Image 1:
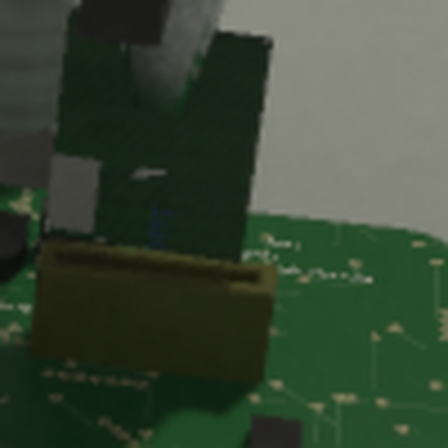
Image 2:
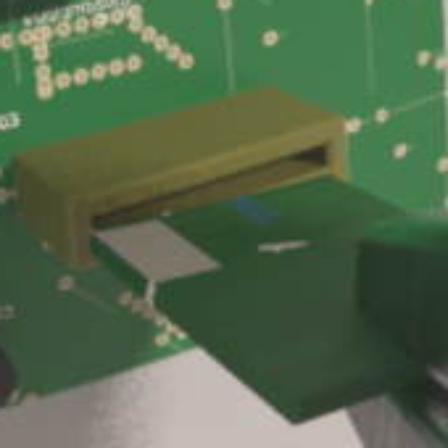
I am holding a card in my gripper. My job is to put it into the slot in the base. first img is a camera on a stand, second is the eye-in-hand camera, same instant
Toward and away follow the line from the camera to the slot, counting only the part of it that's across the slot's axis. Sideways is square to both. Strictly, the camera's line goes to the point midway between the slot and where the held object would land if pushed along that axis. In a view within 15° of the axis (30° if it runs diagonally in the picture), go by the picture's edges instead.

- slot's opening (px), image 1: (157, 265)
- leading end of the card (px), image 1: (142, 244)
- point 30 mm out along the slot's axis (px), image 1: (183, 62)
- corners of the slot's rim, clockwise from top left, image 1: (59, 248), (258, 271), (257, 282), (57, 259)
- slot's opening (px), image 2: (218, 193)
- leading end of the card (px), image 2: (214, 212)
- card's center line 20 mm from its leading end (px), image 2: (346, 296)
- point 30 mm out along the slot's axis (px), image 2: (426, 318)
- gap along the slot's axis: 3 mm
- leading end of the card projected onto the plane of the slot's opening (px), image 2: (198, 201)
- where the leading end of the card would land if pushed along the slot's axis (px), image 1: (140, 264)
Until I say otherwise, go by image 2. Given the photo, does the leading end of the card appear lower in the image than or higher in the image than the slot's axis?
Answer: lower
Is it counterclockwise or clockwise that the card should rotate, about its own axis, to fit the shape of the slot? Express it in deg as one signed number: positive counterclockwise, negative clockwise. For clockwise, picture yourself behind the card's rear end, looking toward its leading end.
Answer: +5
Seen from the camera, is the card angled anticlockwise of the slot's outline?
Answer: No
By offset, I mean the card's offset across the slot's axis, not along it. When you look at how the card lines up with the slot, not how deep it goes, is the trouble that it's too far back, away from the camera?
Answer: No
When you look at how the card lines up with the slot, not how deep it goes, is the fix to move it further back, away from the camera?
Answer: Yes
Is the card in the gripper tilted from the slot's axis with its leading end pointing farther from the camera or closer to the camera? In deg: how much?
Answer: 0°
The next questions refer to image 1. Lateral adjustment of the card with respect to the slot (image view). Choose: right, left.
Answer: Right
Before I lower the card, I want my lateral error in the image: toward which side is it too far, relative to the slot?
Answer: The left.
